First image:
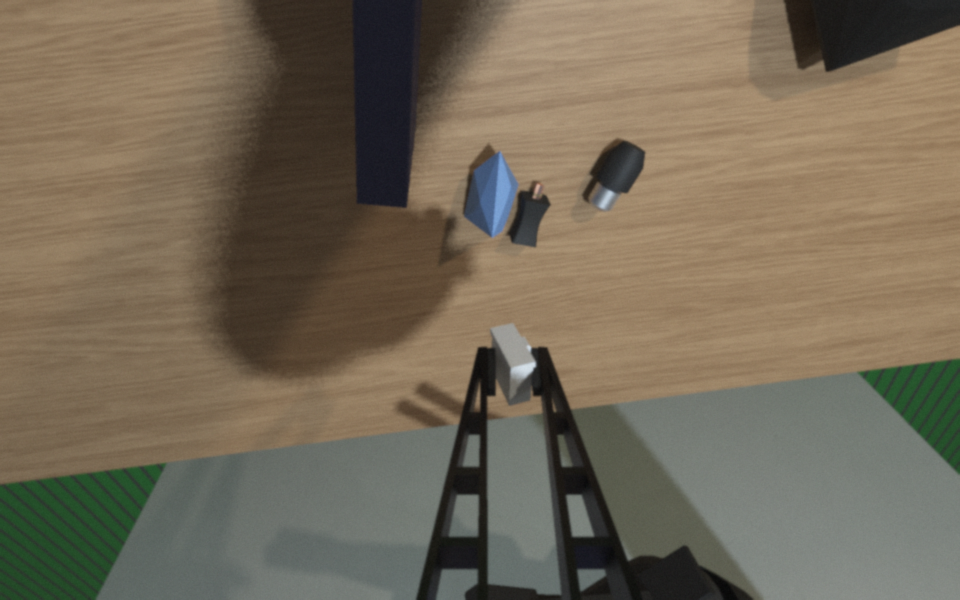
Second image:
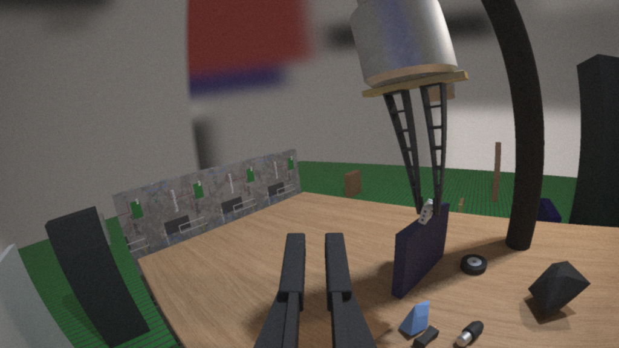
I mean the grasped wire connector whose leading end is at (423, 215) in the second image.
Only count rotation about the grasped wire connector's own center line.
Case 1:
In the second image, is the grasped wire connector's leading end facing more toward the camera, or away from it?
Toward
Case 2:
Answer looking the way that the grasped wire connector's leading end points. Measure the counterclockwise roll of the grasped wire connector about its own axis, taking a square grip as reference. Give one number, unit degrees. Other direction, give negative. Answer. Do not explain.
+19
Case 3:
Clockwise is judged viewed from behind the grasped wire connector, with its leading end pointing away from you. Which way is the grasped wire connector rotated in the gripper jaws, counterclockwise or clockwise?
Counterclockwise
